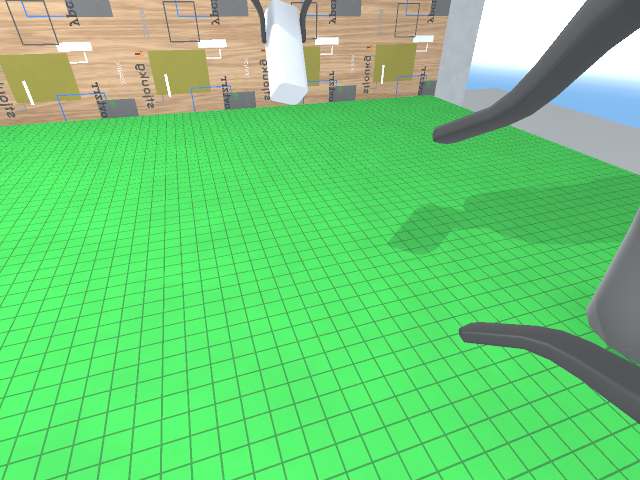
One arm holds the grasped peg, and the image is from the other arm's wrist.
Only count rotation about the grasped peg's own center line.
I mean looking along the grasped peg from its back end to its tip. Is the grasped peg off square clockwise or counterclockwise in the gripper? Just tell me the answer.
Counterclockwise
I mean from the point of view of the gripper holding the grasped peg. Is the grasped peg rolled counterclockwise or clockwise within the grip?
Counterclockwise
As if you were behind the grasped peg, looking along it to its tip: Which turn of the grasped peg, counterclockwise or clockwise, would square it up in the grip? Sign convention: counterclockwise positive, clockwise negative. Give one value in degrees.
-22
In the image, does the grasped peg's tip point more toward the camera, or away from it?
Toward
